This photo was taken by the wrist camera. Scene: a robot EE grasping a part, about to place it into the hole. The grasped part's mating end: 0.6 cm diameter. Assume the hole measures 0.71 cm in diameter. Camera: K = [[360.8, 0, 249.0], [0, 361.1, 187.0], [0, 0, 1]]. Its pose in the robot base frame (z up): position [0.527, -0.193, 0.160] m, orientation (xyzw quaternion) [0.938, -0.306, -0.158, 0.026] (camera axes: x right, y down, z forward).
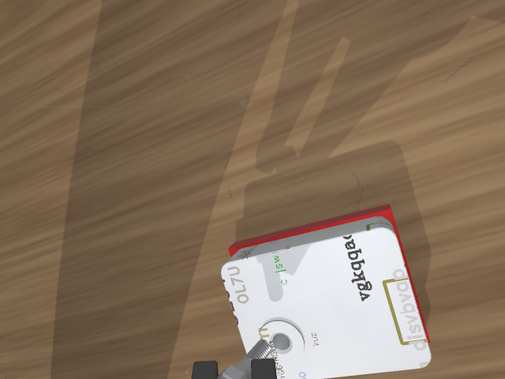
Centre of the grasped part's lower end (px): x=265, y=346
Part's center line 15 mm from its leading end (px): x=242, y=372
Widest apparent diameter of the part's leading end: 17 px
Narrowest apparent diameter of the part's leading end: 11 px
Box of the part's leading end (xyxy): [258, 339, 272, 353]
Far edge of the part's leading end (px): x=263, y=352
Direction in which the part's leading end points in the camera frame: [0.53, -0.21, 0.82]
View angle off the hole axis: 34°
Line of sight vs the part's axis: 46°
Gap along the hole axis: 12 mm
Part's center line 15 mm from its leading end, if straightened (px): x=254, y=372
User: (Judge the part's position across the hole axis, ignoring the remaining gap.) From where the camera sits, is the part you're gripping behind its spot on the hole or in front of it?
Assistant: In front
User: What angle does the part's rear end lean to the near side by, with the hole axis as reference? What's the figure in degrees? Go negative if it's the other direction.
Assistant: -10
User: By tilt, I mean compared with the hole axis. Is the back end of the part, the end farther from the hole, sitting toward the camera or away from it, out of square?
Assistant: Away from it
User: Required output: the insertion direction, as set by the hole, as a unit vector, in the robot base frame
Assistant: [0.00, 0.00, -1.00]
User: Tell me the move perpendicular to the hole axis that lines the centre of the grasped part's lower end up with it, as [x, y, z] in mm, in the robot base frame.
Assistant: [-0.8, -6.5, 0.0]
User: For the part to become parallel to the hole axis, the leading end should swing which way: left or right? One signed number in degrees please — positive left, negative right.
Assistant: +13
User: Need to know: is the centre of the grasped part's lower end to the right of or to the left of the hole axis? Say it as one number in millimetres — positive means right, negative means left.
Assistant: -5
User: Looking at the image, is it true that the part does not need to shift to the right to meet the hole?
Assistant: No
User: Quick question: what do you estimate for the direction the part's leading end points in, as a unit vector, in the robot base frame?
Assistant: [0.26, -0.10, -0.96]
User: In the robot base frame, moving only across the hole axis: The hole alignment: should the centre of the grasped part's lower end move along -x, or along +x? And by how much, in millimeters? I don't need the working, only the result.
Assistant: -x, 1 mm
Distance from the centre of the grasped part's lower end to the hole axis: 7 mm
